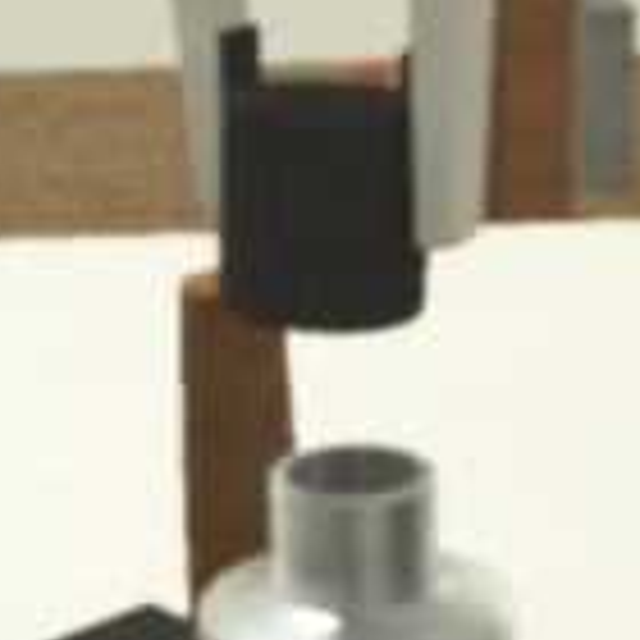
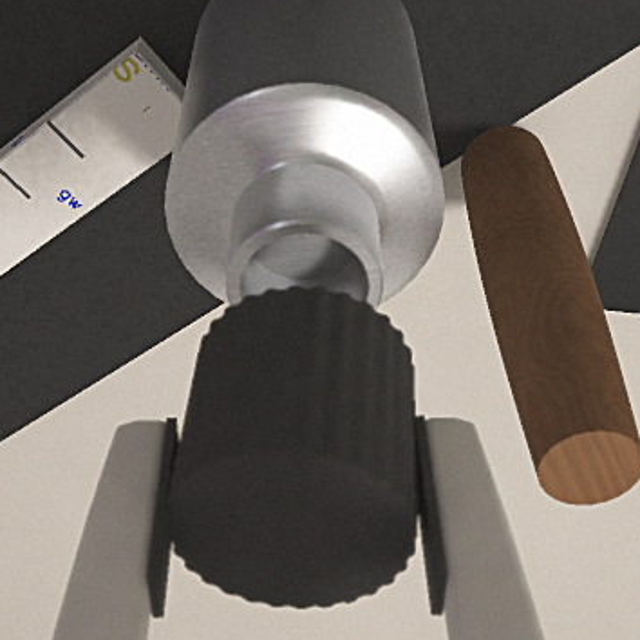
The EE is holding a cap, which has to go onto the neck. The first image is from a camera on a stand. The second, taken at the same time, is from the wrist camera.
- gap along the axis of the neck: 30.5 mm
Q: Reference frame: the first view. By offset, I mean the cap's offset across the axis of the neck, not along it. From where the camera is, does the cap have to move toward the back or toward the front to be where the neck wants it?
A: back
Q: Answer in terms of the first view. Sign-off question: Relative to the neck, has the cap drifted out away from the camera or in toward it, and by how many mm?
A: In toward the camera, 5.1 mm
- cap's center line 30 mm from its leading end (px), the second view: (290, 527)
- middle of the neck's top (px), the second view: (304, 288)
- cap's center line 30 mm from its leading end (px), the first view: (330, 110)
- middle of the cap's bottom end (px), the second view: (305, 370)
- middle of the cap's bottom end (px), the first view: (321, 302)
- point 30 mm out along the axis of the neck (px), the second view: (304, 401)
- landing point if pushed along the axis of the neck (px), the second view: (305, 256)
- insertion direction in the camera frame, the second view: [0.01, -0.64, 0.77]
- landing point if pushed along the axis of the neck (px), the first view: (327, 482)
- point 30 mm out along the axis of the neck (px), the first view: (349, 295)
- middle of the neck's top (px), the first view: (354, 470)
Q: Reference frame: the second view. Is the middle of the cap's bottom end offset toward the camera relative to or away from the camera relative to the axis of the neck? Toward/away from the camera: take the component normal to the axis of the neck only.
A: toward
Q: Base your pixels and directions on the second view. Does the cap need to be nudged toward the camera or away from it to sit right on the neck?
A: Away from it
